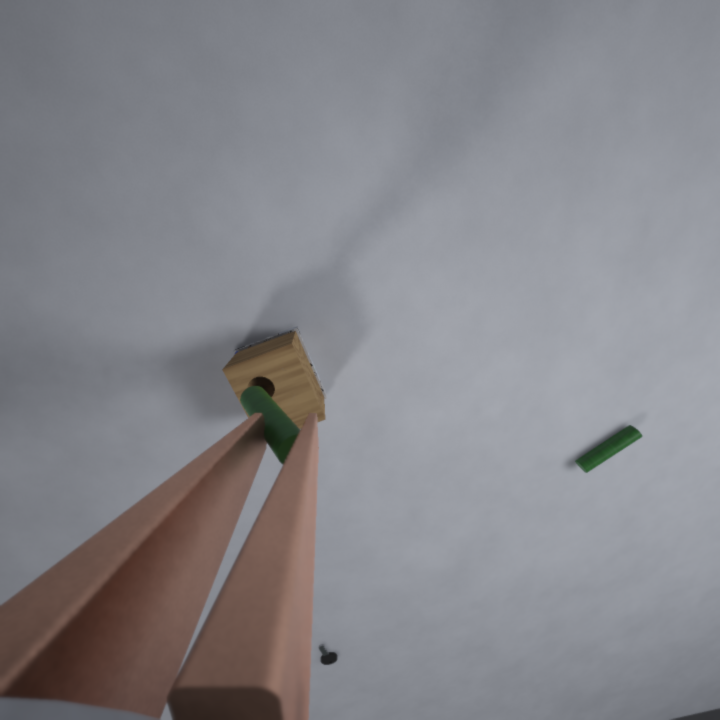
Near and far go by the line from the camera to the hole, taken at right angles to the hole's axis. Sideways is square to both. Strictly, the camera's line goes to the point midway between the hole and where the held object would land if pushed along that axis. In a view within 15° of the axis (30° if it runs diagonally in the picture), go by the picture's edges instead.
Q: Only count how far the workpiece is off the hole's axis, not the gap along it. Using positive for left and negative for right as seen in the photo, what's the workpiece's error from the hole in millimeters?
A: +1.8 mm
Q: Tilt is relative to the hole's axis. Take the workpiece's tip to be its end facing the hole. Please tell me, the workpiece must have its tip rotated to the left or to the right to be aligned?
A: To the right.
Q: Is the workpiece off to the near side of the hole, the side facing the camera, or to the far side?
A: near
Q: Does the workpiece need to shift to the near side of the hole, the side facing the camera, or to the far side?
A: far
